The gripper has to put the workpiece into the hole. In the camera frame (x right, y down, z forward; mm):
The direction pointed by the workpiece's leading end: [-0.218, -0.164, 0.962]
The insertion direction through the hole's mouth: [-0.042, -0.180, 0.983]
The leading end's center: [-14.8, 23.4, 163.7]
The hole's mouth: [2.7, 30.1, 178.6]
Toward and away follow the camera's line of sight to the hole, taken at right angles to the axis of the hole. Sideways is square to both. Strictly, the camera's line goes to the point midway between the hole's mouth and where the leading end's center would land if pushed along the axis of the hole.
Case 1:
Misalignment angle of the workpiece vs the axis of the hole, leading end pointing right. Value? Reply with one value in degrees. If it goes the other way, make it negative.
-10
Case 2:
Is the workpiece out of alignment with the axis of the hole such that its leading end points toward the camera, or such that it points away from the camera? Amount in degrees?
away, 1 deg
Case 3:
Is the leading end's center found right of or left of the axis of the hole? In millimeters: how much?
left, 17.9 mm
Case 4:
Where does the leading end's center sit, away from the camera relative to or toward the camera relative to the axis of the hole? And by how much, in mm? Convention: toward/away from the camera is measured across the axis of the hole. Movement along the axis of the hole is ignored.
toward, 9.5 mm
